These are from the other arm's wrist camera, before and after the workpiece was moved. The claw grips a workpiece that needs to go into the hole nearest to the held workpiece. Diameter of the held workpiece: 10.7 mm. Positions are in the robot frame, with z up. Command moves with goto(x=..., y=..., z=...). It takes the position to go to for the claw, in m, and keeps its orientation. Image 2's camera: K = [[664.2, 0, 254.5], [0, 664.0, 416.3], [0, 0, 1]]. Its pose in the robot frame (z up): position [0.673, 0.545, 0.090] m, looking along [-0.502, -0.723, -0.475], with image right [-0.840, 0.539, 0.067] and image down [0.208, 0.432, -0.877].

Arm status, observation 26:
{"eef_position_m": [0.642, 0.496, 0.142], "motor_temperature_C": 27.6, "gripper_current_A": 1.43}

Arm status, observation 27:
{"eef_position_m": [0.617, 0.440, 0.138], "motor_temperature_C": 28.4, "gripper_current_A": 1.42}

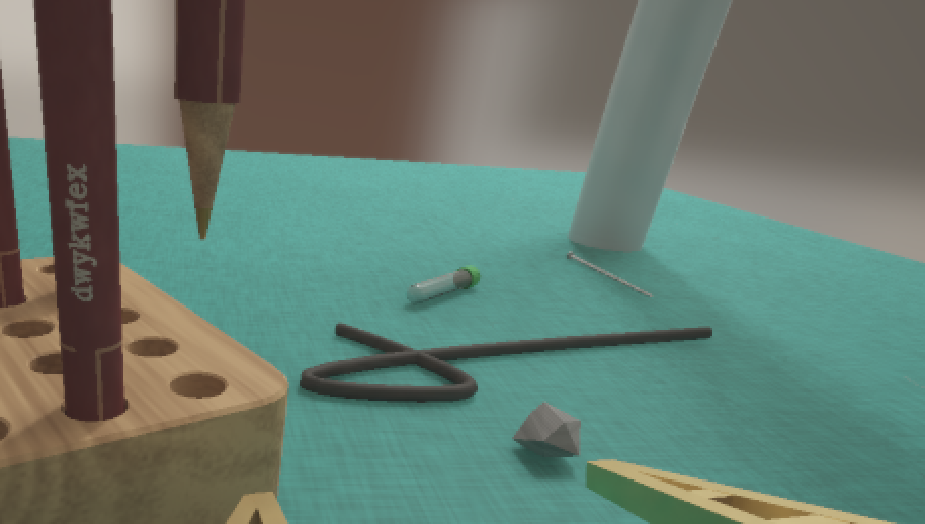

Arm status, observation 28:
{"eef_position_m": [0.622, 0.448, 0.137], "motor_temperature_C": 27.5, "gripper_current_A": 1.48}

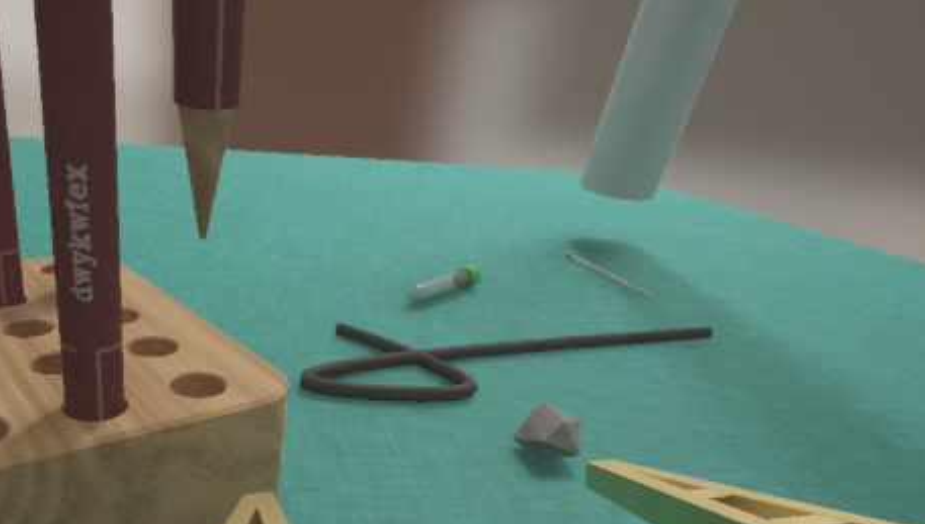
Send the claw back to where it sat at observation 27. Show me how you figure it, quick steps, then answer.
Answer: Now at [0.622, 0.448, 0.137]
Move by [-0.005, -0.008, 0.001]
x: 0.622 - 0.005 = 0.617
y: 0.448 - 0.008 = 0.440
z: 0.137 + 0.001 = 0.138
=> goto(x=0.617, y=0.440, z=0.138)
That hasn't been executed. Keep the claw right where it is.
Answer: goto(x=0.622, y=0.448, z=0.137)
